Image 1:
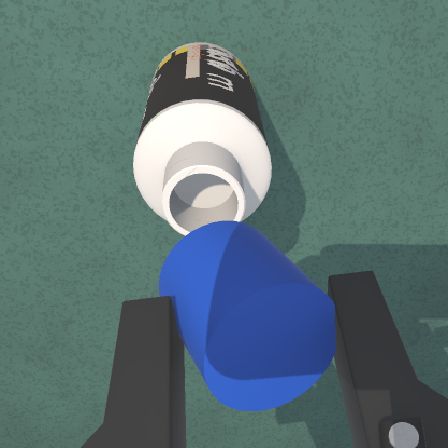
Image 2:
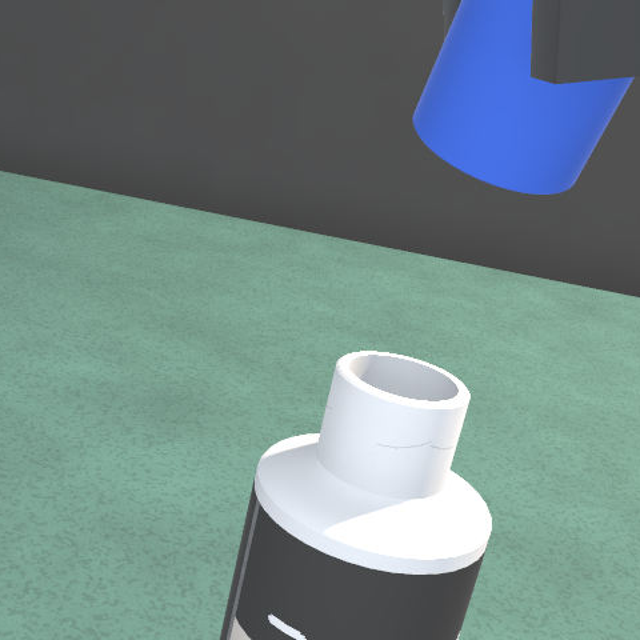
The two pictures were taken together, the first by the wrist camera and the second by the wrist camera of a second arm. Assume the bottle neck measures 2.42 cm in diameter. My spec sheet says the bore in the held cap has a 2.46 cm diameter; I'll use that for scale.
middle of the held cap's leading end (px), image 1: (219, 278)
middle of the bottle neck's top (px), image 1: (203, 205)
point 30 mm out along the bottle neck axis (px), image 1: (204, 261)
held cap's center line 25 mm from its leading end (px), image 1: (265, 337)
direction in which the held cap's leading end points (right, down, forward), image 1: [-0.45, -0.46, 0.76]
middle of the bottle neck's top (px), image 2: (403, 376)
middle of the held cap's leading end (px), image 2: (493, 146)
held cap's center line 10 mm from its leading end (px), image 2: (520, 91)
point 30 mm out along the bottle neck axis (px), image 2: (445, 214)
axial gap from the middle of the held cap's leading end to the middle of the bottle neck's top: 43.0 mm
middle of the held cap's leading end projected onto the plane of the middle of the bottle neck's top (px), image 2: (427, 388)
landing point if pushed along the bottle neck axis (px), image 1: (215, 192)
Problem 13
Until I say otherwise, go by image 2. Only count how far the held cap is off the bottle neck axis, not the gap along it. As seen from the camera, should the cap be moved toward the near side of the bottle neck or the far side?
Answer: far
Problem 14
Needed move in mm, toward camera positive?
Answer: -2.5 mm
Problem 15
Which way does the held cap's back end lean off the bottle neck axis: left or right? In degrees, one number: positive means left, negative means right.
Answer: -10
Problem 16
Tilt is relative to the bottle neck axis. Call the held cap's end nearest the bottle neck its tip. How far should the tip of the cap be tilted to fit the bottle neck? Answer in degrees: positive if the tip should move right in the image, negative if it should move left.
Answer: +10°
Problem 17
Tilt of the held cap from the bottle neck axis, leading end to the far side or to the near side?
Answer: far side
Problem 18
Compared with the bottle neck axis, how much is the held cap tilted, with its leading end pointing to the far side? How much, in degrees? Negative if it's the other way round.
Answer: +17
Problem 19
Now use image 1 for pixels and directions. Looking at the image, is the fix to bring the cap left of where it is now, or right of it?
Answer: The fix is to bring it left.
